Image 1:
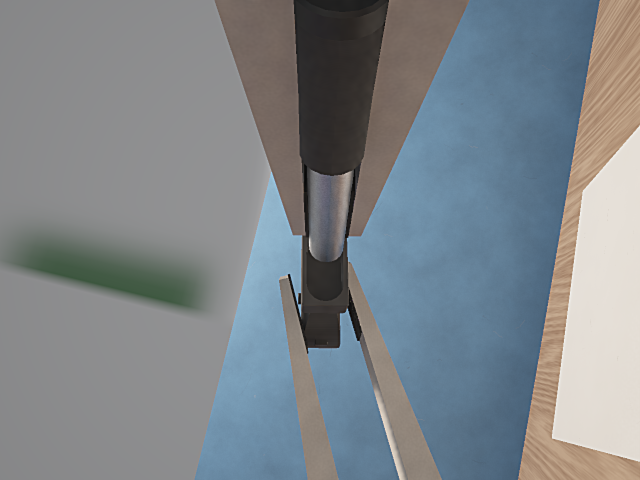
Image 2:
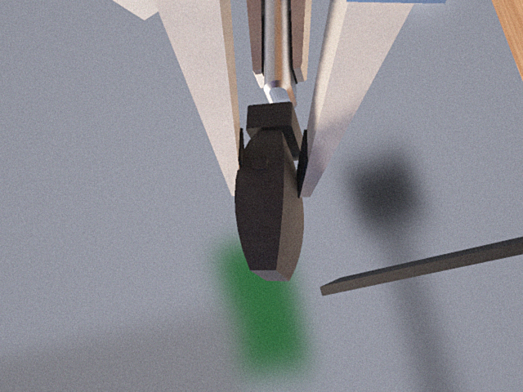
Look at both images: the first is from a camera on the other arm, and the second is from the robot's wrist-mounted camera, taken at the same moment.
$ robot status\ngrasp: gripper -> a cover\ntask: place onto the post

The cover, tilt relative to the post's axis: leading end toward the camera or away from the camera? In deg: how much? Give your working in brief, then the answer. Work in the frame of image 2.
Leading end at (277, 123)
50 mm back along its center line: (272, 243)
If it were straight, that would be at (278, 243)
The difference has a component of 0.3 px away from the camera
At about 0.64 px/mm, that's 0.3 / 0.64 = 0.5 mm
Its back end leans asin(0.5 / 50) = 1° that way, so its leading end points toward the camera
So: toward, 1°
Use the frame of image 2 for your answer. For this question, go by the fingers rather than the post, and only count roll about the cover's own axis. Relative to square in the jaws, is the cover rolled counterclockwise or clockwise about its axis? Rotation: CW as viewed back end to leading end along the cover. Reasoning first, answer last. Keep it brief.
Across its leading end, its midline runs from (256, 124) to (298, 121)
Square in the fingers, that would run from (255, 122) to (298, 124)
So it's rolled about 14° counterclockwise
So: counterclockwise
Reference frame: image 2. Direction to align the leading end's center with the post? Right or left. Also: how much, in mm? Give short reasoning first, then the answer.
Leading end at (277, 123), post at (281, 100)
Gap along the axis ≈ 15.4 mm
Pushed straight on, it lands at (276, 91)
Its miss has a component of 4.0 px left
Scale that way ≈ 2.34 px/mm
Offset = 4.0 / 2.34 = 1.7 mm
So: right, 1.7 mm
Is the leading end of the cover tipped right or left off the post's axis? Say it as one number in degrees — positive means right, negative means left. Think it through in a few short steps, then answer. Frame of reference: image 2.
Leading end at (277, 123)
50 mm back along its center line: (272, 243)
If it were straight, that would be at (278, 243)
The difference has a component of 6.1 px left
At about 2.73 px/mm, that's 6.1 / 2.73 = 2.2 mm
Its back end leans asin(2.2 / 50) = 3° that way, so its leading end points right
So: 3
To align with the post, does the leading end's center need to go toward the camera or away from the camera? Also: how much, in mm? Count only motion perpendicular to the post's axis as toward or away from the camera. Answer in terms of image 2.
away, 7.4 mm
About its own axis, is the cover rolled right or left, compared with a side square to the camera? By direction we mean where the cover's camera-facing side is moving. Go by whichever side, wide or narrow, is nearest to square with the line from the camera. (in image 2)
left
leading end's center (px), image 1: (325, 266)
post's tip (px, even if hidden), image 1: (326, 231)
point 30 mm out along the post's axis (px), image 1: (324, 261)
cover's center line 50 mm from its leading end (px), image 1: (318, 303)
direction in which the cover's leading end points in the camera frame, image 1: [0.06, -0.38, -0.92]
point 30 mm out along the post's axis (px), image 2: (281, 163)
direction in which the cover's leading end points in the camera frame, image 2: [0.05, -0.95, 0.32]
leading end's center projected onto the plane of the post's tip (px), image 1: (325, 251)
